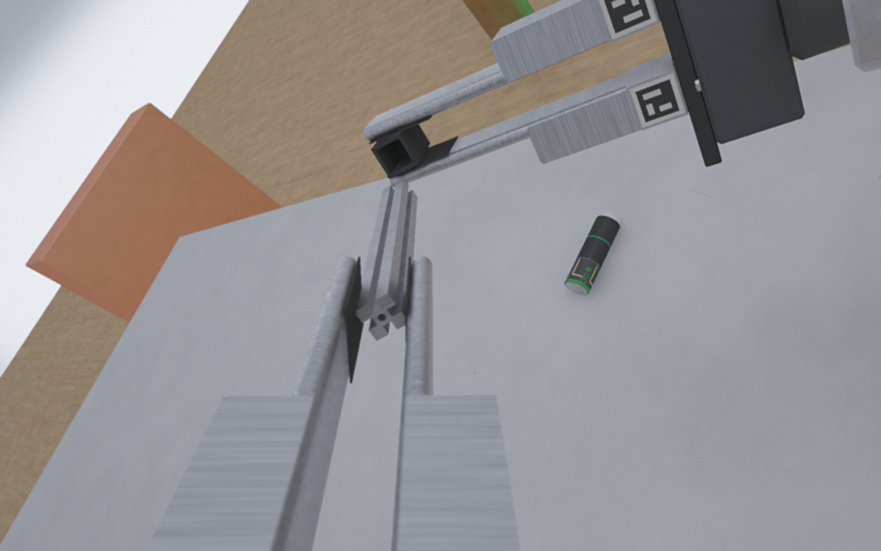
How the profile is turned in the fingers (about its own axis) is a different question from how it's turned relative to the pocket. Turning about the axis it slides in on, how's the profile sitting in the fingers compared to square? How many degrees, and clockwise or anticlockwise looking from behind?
32 degrees anticlockwise

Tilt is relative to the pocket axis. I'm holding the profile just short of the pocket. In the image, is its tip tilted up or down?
Down

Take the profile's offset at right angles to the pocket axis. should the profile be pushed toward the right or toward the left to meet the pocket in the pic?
toward the left

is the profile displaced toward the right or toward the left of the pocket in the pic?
toward the right

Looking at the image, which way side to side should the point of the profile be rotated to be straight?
Right

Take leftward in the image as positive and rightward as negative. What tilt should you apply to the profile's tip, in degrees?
-12°

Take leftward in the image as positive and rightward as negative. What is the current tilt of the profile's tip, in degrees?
12°

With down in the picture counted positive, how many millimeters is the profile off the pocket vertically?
10.9 mm

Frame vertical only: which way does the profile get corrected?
Toward the top
